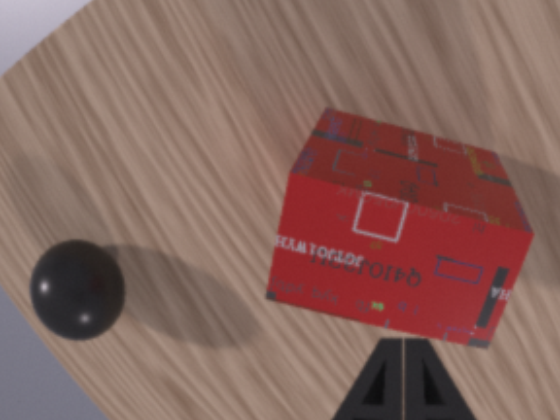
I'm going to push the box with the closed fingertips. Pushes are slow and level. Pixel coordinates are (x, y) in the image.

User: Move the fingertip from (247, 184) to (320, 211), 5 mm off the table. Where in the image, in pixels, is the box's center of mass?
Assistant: (397, 215)

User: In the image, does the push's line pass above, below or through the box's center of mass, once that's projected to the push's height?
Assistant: Below it

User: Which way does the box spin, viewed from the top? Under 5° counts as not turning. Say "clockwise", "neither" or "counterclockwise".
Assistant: counterclockwise
